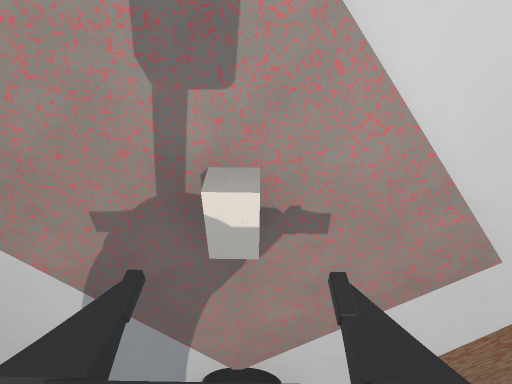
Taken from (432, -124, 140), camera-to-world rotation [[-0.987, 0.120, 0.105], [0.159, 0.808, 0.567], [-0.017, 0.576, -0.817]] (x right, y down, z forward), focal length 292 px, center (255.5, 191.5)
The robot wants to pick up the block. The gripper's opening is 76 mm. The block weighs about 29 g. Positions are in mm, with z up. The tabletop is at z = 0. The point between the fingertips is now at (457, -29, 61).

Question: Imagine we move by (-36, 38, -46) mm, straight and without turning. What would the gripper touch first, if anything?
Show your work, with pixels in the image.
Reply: Path of the gripper's tip: (236, 275) to (312, 249)
Height above the table: 61 mm to 15 mm
After 57 mm, a finger hits the block at (233, 248).
Answer: The block

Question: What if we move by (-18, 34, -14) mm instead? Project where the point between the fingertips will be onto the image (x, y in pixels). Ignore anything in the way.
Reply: (286, 294)

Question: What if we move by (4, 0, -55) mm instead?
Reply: (236, 198)
